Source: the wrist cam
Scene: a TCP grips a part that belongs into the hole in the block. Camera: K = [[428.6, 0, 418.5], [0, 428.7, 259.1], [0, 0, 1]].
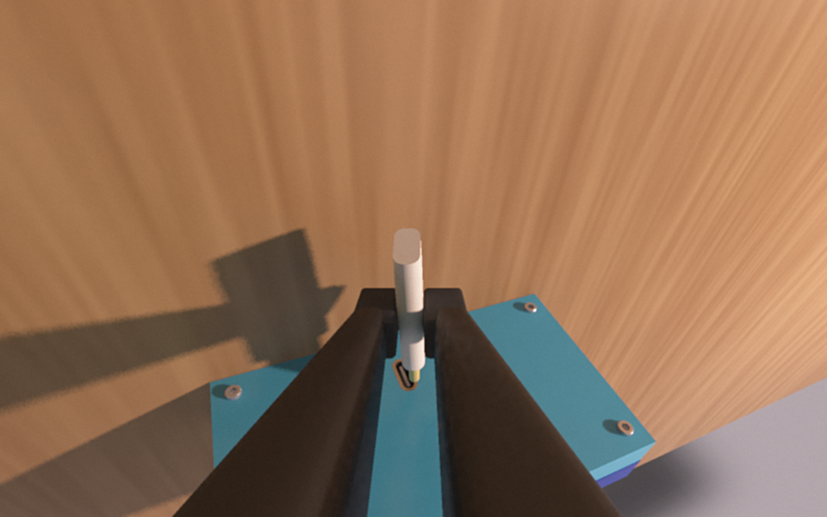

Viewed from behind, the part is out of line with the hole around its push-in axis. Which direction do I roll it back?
Counterclockwise

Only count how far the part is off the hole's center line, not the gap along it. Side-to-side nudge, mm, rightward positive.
-2.5 mm

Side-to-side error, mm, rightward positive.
2.5 mm

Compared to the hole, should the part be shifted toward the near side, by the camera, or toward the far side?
Toward the far side, 3.0 mm.

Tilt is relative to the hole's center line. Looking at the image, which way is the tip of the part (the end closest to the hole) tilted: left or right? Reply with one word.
right

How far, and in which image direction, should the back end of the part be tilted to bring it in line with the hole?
5° to the right

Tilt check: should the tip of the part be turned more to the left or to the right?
left
